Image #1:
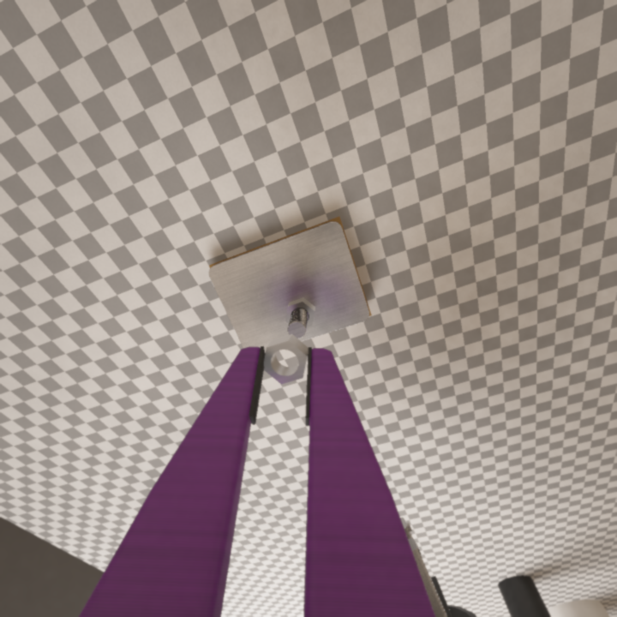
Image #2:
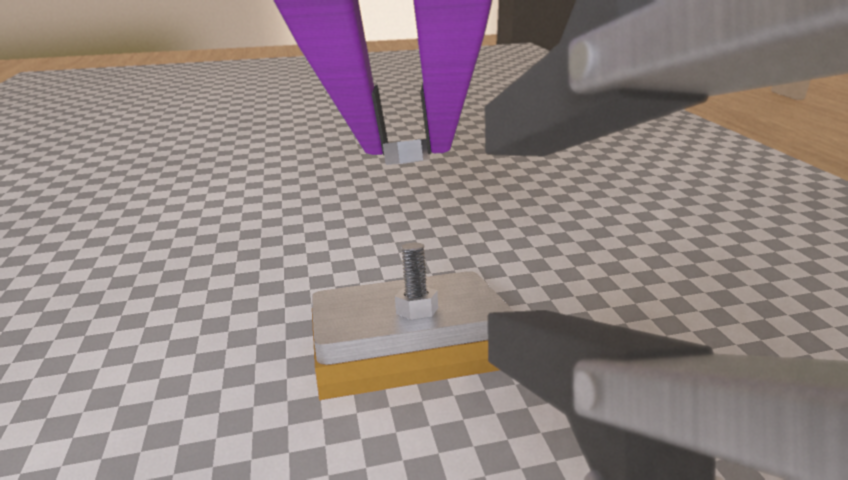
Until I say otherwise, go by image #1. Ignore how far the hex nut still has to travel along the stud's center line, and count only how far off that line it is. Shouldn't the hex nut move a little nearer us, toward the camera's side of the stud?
No

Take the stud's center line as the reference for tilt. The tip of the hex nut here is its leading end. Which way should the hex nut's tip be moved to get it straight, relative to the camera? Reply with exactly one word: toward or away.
toward

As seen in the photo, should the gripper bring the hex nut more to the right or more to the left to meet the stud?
It should bring it more to the right.

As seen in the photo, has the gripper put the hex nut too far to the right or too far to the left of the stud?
It has put it too far to the left.

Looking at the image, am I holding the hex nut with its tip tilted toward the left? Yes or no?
No

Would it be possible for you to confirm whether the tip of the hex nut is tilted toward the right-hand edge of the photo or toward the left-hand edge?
It is tilted toward the right-hand edge.

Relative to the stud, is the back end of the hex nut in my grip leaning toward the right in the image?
No
